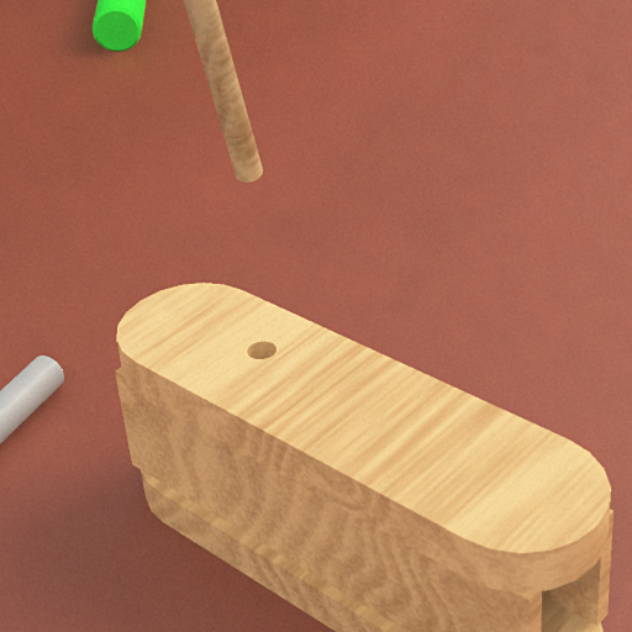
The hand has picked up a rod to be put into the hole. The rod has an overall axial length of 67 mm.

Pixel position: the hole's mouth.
[261, 350]

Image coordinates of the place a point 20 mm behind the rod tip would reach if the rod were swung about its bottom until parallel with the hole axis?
[236, 54]

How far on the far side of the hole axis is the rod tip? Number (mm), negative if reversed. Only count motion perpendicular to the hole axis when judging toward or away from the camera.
1

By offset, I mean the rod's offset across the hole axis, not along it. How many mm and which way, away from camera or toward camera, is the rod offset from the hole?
1 mm away from the camera.

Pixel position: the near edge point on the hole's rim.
[262, 359]

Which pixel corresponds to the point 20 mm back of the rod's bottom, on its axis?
[220, 73]

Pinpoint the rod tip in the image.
[249, 173]

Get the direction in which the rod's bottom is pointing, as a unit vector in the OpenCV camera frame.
[0.17, 0.69, 0.71]

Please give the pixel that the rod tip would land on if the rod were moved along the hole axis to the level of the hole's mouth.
[268, 345]

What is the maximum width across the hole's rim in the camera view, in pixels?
30

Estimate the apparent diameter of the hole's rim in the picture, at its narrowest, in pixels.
18

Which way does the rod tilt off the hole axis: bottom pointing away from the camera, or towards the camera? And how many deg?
14° away

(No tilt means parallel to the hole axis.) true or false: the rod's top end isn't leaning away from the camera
true
